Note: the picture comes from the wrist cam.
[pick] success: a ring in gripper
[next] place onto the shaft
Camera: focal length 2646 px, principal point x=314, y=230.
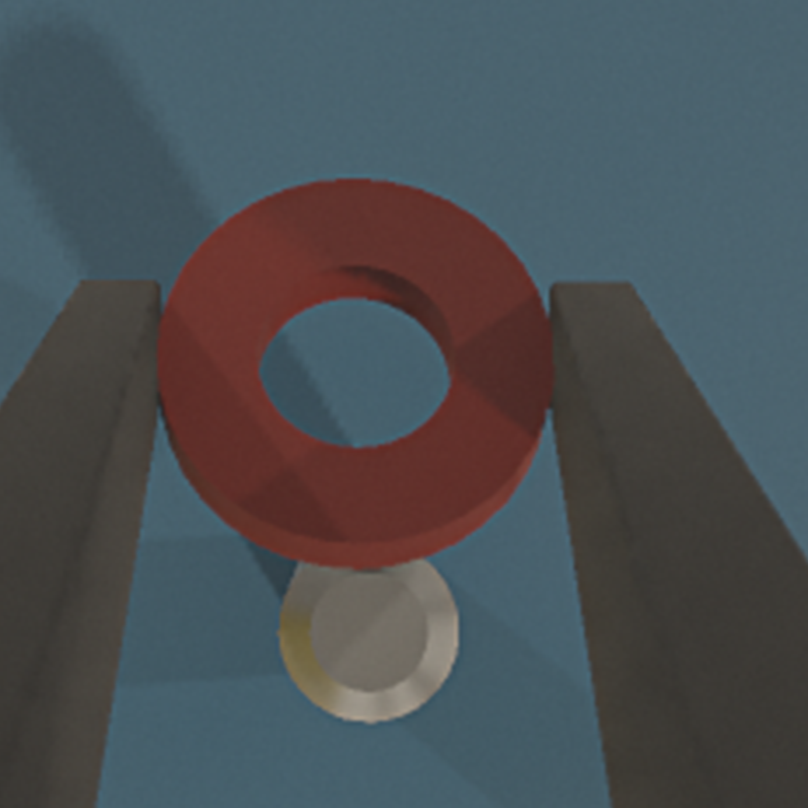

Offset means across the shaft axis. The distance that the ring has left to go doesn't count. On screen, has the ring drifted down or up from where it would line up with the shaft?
Up
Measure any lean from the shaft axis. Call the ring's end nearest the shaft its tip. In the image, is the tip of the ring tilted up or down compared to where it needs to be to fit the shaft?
down
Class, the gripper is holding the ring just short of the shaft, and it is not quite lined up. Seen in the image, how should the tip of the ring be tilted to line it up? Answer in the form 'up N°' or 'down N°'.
up 21°
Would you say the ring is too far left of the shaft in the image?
Yes
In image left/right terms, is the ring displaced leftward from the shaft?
Yes
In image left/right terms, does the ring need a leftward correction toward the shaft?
No
